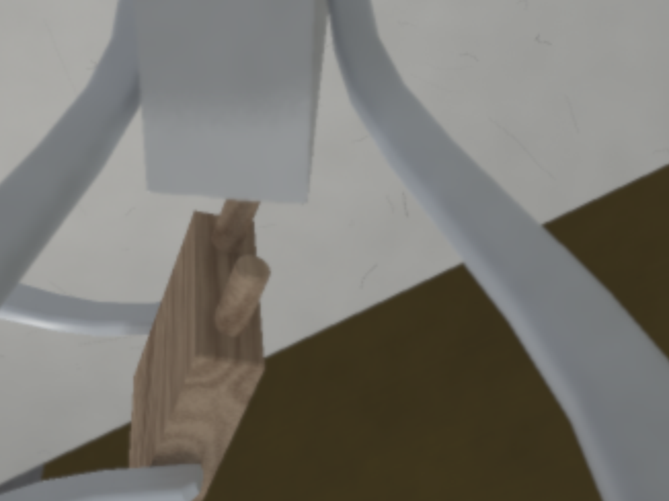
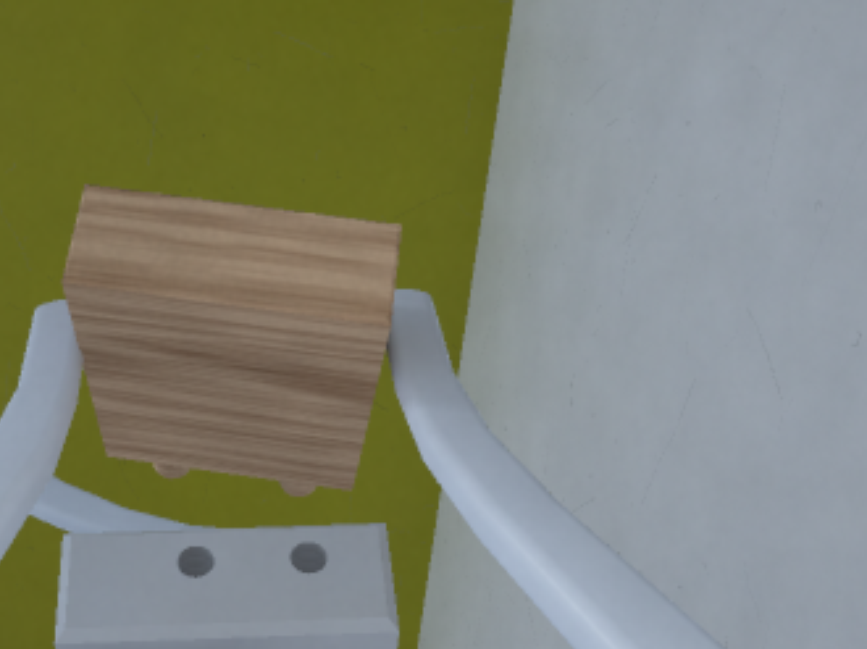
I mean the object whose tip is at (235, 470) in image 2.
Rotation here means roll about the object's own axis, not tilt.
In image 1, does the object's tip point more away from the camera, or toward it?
toward
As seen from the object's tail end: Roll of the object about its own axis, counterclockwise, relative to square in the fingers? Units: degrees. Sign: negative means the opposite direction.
-10
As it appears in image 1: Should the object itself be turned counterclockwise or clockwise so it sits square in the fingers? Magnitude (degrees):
clockwise, 10 degrees
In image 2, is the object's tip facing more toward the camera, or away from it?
away
